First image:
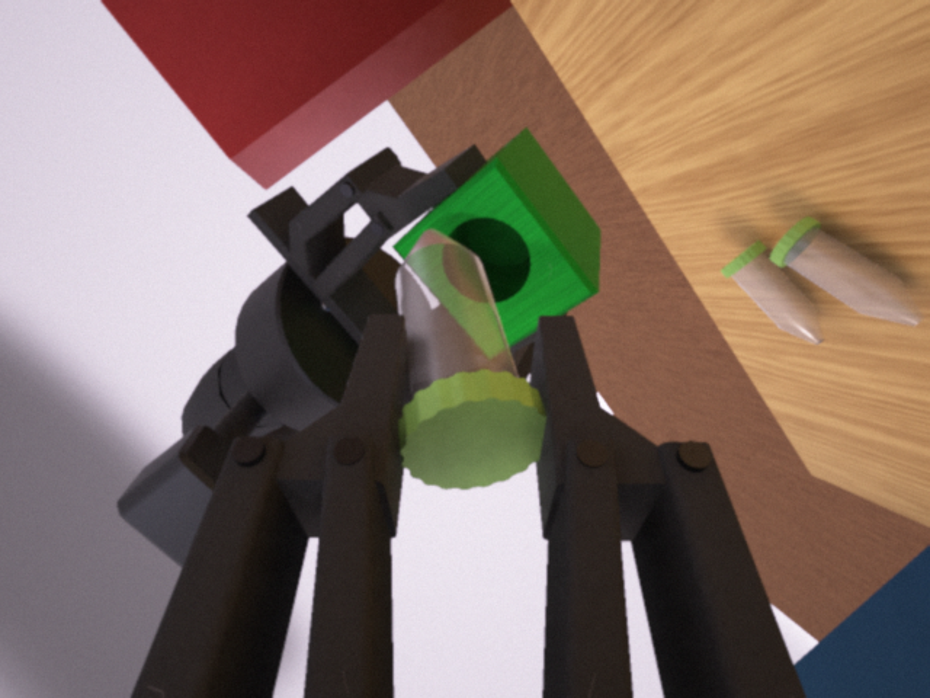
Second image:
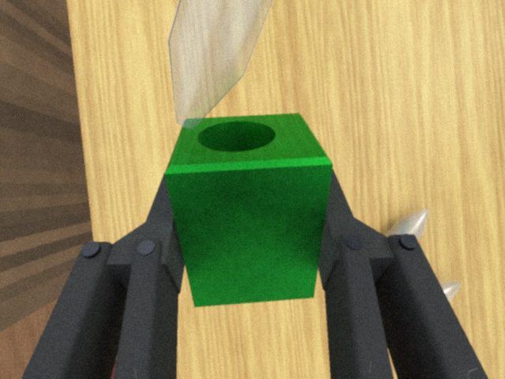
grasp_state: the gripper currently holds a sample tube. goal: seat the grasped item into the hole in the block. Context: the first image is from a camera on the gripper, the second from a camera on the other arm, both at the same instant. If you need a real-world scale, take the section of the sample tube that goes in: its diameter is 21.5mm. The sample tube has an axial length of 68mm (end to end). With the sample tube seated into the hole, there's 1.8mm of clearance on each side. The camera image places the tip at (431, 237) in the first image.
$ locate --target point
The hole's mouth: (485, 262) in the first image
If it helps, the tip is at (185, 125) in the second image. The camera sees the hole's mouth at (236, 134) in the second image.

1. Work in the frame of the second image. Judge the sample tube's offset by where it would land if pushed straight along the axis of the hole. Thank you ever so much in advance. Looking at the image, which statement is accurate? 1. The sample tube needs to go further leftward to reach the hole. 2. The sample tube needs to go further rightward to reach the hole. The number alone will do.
2
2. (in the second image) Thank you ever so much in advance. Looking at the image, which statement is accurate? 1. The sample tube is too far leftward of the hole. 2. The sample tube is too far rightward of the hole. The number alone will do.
1
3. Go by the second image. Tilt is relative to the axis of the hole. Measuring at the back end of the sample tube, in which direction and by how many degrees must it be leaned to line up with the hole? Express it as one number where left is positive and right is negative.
+26.2°
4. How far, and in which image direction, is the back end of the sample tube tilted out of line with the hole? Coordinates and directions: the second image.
26.2° to the right
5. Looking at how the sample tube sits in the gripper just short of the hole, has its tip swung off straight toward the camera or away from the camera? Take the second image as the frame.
Its tip has swung 5.7° toward the camera.
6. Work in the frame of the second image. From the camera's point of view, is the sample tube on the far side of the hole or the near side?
The near side
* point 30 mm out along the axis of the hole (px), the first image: (460, 307)
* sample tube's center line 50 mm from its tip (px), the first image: (461, 373)
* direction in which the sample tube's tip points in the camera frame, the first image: [-0.16, -0.69, 0.70]
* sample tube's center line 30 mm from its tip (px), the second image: (221, 16)
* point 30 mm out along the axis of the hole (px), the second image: (230, 28)
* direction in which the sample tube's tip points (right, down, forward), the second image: [-0.40, 0.84, 0.37]
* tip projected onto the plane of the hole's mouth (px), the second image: (188, 144)
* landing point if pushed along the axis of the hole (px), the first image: (437, 231)
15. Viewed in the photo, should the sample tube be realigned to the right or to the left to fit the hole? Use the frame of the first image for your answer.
Right
